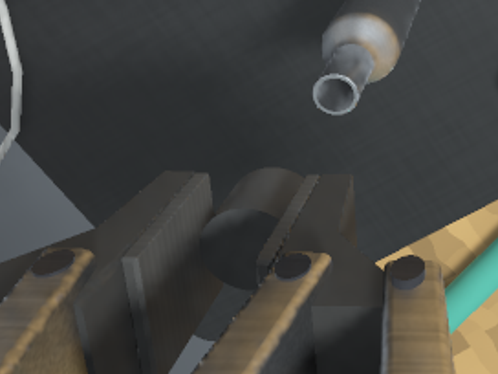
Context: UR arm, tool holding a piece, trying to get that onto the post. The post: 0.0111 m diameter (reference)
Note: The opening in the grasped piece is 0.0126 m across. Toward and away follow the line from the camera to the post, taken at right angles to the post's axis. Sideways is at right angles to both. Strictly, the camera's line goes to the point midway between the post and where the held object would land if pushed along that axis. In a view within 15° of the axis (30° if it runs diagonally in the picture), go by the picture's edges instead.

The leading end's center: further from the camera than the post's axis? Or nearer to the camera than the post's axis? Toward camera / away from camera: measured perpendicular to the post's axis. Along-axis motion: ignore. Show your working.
Leading end at (277, 205), post at (335, 95)
Gap along the axis ≈ 42.6 mm
Pushed straight on, it lands at (337, 92)
Its miss has a component of 3.1 px nearer to the camera
Scale that way ≈ 3.7 px/mm
Offset = 3.1 / 3.7 = 0.8 mm
Answer: Nearer
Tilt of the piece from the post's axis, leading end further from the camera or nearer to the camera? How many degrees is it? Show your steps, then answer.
Leading end at (277, 205)
10 mm back along its center line: (253, 244)
If it were straight, that would be at (256, 244)
The difference has a component of 1.5 px further from the camera
At about 5.11 px/mm, that's 1.5 / 5.11 = 0.3 mm
Its tail end leans asin(0.3 / 10) = 2° that way, so its leading end points nearer to the camera
Answer: 2° nearer
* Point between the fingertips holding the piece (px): (264, 231)
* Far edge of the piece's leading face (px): (259, 238)
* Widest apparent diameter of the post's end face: 46 px
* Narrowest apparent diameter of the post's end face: 40 px
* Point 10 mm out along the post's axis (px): (324, 116)
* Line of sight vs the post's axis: 31°
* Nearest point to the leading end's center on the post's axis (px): (274, 208)
